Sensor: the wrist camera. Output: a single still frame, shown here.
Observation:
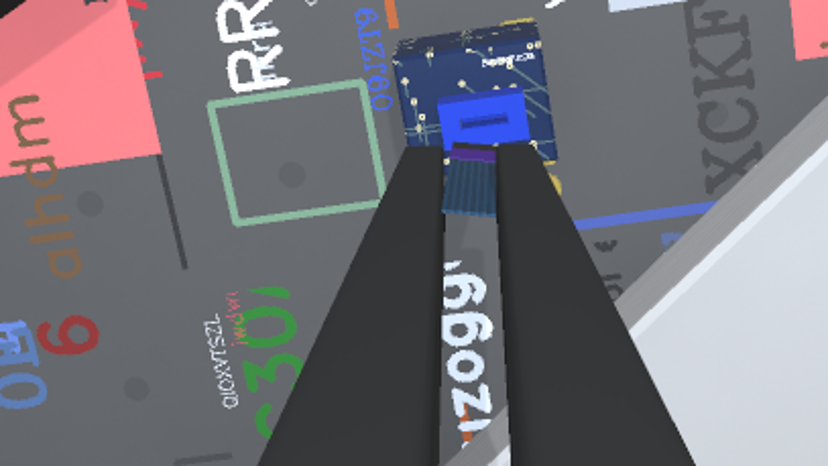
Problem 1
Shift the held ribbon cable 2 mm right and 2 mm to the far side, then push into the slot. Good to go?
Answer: Not yet. That move goes the wrong way. Tilt the held ribbon cable's rear end 3 deg to the far side, pivoting on its leading end. Turn it 13 deg counterclockwise, as seen from its rear end. Shift the held ribbon cable 2 mm right and 2 mm to the near side. Then slide it straight in.
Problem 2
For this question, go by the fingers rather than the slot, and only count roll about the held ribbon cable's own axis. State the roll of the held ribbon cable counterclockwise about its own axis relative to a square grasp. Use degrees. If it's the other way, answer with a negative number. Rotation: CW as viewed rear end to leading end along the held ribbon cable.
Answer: -5
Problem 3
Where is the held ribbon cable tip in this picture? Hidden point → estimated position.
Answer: (474, 145)
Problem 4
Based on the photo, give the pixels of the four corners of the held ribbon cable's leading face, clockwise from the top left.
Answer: (452, 141), (497, 145), (496, 150), (452, 146)
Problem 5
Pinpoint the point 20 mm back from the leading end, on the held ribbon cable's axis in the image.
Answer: (471, 180)
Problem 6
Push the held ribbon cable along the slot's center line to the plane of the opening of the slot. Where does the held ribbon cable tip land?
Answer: (475, 132)
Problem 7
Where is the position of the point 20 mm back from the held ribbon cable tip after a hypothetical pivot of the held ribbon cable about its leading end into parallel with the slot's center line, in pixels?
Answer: (473, 186)
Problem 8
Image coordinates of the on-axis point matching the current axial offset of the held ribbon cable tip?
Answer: (483, 135)
